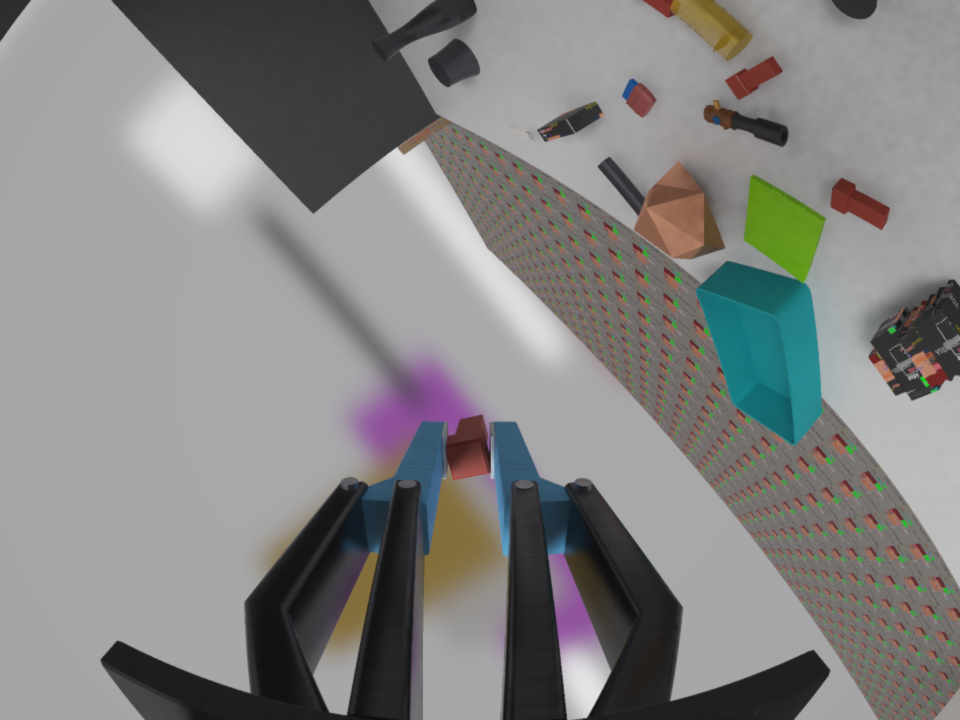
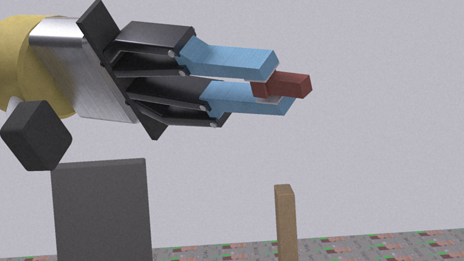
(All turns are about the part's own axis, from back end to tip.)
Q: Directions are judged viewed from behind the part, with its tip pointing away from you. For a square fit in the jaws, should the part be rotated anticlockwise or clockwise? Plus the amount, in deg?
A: Clockwise, 14°

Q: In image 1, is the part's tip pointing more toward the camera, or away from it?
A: Away

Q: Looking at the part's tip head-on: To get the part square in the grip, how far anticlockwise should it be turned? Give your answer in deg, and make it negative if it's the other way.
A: +14

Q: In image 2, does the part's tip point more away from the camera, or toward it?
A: Toward

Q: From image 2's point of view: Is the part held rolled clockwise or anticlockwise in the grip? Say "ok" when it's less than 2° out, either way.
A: Clockwise
